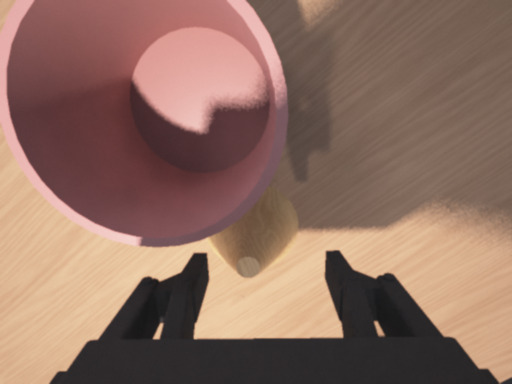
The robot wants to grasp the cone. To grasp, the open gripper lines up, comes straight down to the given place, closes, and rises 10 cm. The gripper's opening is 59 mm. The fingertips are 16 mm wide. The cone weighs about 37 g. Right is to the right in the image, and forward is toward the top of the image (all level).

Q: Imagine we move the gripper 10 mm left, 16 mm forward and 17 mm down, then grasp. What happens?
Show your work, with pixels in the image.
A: Open fingertips: [193, 223] and [301, 221]
Their height above the table: 33 mm
Way in: clear.
The fingers overlap it by 10 mm from their tips.
They meet a corner or a slope.
That's too steep for friction to hold.
Answer: It slips out as the fingers close.

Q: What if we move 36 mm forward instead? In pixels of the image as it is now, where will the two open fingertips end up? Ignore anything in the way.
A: [204, 200] and [330, 197]

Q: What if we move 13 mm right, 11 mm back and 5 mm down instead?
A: [236, 279] and [347, 277]

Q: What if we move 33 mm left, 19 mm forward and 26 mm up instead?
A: [117, 258] and [259, 256]

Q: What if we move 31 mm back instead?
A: [210, 316] and [320, 315]
